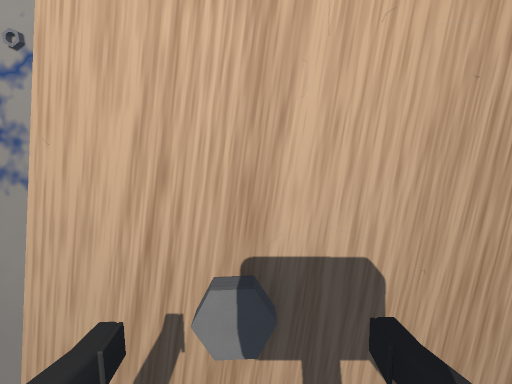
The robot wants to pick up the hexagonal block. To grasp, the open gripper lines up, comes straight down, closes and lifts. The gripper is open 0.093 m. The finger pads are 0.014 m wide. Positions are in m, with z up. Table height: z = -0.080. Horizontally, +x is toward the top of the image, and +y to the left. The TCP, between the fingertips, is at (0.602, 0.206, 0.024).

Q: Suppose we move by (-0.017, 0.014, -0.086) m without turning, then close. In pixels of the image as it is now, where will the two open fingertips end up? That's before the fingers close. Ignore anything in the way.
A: (154, 284) and (301, 282)

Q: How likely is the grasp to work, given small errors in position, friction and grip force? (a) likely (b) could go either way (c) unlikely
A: b

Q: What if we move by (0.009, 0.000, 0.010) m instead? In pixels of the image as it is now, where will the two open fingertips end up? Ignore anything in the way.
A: (113, 329) and (379, 324)

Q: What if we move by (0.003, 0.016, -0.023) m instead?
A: (108, 302) and (317, 298)

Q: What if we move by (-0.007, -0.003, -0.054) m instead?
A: (166, 293) and (340, 290)

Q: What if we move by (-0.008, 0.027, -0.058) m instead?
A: (114, 290) and (284, 288)

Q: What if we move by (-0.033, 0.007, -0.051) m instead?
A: (148, 342) and (321, 338)

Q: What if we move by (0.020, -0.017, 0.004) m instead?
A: (165, 292) and (422, 287)

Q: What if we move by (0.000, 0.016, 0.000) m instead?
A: (83, 338) and (327, 333)
